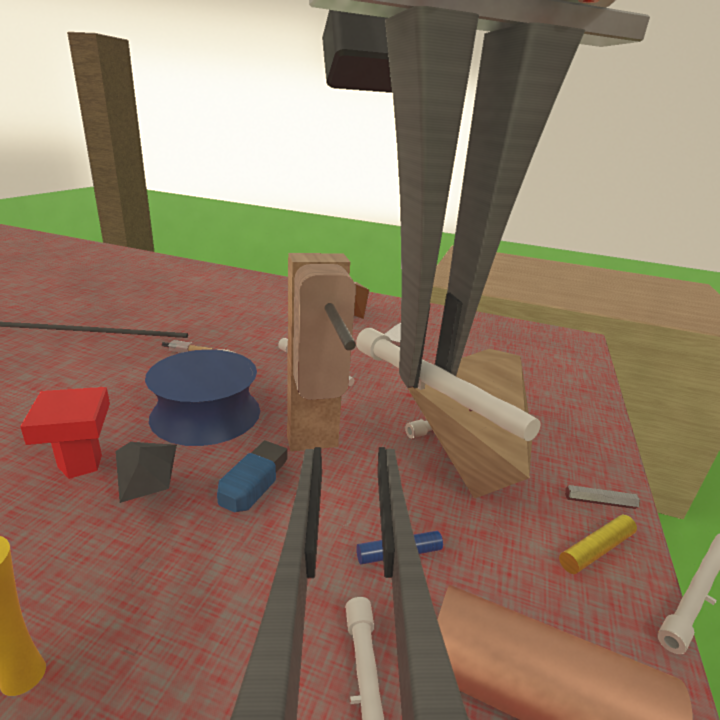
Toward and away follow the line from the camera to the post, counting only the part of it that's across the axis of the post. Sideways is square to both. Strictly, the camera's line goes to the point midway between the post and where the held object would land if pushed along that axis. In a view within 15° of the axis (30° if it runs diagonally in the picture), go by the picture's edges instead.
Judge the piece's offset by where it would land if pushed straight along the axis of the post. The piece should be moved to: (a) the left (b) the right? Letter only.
a

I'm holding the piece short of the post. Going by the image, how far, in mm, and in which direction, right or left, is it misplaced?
7.1 mm, right

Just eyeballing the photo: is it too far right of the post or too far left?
It's too far right.

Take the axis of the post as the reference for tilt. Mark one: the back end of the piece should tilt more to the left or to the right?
left

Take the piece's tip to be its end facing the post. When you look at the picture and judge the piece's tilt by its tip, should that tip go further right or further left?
The tip should go further right.

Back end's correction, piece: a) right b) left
b
